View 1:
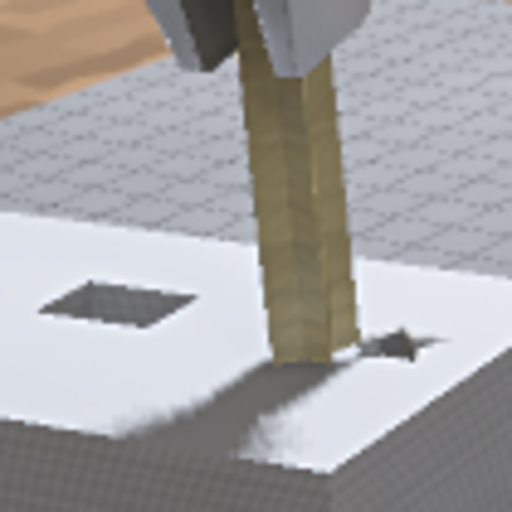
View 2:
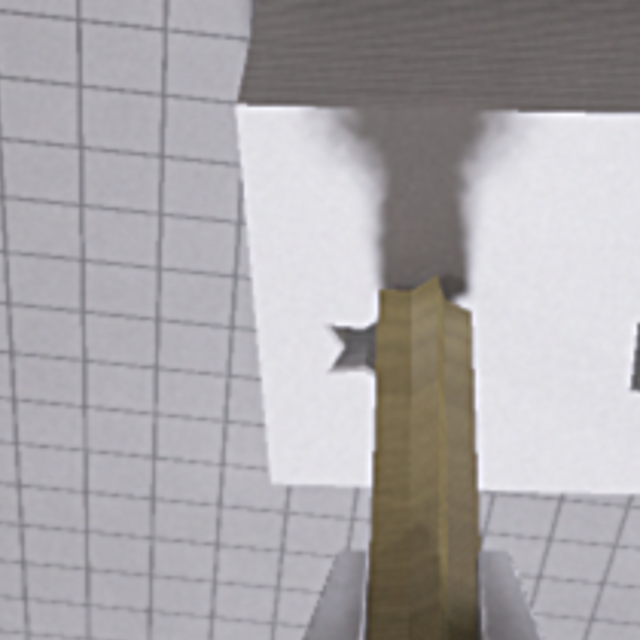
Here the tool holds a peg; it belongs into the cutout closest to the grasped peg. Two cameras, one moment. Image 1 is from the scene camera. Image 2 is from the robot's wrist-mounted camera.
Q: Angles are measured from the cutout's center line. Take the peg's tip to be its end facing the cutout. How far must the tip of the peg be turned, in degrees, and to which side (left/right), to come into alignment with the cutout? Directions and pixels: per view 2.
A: 2 degrees, right
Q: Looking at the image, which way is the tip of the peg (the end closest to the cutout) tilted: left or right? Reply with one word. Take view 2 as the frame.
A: left
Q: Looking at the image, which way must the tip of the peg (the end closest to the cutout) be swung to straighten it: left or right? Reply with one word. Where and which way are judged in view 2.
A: right
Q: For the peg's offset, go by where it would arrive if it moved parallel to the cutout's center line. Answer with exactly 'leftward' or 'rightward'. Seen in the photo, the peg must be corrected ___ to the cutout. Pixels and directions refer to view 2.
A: leftward
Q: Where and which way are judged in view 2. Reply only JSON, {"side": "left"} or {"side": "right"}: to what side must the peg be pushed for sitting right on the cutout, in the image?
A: {"side": "left"}
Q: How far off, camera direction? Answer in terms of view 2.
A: 8.9 mm too close to the camera.
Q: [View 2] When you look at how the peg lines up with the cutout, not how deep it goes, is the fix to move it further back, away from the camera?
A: Yes
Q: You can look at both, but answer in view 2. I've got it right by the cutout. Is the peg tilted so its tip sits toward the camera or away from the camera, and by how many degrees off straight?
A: Tip away from the camera, 2°
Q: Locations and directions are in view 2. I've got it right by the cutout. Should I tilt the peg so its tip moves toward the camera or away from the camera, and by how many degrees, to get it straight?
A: Tip toward the camera, 2°
